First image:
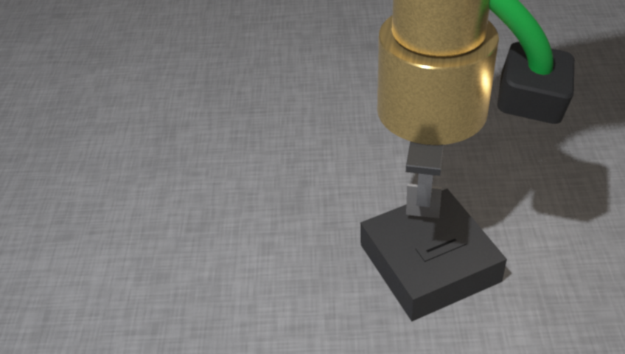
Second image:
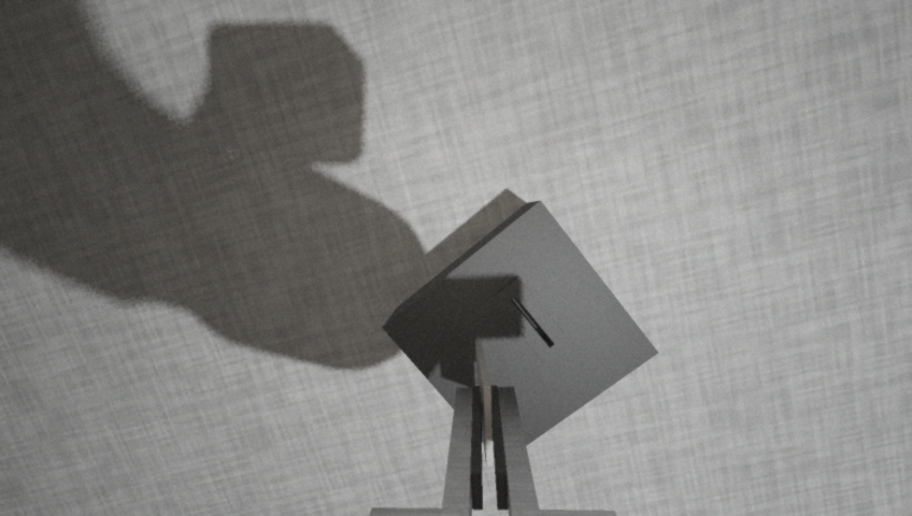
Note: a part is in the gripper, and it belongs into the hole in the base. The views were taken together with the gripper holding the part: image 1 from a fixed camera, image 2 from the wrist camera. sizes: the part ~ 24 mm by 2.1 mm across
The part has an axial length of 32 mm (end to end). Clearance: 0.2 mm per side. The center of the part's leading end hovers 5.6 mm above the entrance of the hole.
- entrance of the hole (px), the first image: x=441, y=245
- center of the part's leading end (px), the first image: x=422, y=215
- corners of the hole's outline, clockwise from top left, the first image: x=425, y=250, x=455, y=238, x=456, y=240, x=427, y=252
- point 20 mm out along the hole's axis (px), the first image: x=443, y=227
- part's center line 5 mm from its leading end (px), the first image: x=422, y=211
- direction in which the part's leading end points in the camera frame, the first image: [0.07, 0.68, 0.73]
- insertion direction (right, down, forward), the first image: [0.06, 0.70, 0.71]
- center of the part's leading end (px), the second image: x=479, y=370
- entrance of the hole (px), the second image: x=533, y=322
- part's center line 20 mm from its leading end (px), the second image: x=484, y=402
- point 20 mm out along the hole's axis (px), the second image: x=546, y=343
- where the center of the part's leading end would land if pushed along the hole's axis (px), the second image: x=478, y=363
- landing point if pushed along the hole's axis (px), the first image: x=422, y=220

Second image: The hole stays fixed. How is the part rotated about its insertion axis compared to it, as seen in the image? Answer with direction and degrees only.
clockwise 36 degrees

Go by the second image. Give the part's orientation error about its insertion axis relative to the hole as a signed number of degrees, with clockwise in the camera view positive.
36°

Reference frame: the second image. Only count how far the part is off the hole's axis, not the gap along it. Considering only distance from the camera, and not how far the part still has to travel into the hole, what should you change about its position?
Move it closer to the camera

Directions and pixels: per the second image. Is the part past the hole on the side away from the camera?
Yes

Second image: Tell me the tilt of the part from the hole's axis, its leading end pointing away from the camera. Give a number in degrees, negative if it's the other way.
-1
